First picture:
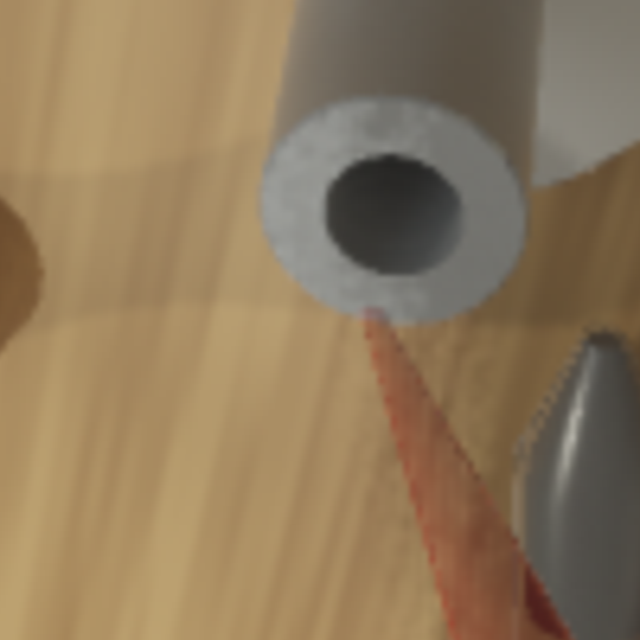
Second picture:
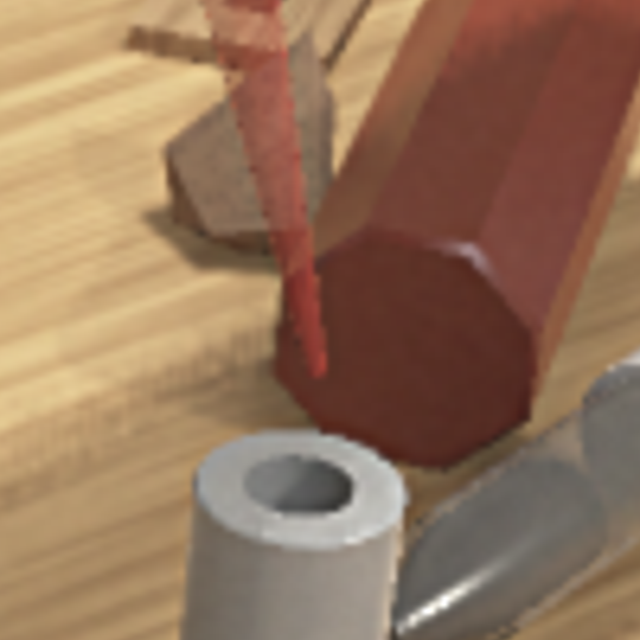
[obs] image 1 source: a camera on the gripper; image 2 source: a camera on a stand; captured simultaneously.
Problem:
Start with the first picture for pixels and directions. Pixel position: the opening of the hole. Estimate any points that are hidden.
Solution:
(393, 216)

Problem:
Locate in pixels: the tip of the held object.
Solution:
(372, 316)

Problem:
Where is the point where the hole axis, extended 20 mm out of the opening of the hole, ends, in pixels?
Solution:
(375, 359)

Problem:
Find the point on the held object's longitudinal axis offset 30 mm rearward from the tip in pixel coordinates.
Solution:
(465, 535)

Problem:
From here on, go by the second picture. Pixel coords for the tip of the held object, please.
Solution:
(318, 374)

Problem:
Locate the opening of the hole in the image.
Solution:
(299, 485)

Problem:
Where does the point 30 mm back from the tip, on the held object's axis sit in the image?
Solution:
(263, 105)

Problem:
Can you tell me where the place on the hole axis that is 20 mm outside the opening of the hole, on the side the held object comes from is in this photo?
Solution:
(317, 323)

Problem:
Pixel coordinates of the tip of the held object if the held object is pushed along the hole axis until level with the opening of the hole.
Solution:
(305, 487)

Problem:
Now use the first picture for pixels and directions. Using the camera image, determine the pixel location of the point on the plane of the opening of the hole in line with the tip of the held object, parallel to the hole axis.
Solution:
(385, 217)

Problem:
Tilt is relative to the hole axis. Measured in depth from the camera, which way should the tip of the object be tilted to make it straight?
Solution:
Toward the camera

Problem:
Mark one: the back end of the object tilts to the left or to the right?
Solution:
right

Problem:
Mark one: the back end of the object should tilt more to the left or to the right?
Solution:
left

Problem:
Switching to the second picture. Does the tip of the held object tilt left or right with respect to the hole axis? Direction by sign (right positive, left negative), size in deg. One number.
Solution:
+16

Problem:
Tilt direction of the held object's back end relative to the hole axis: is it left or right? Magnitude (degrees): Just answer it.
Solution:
left, 16°
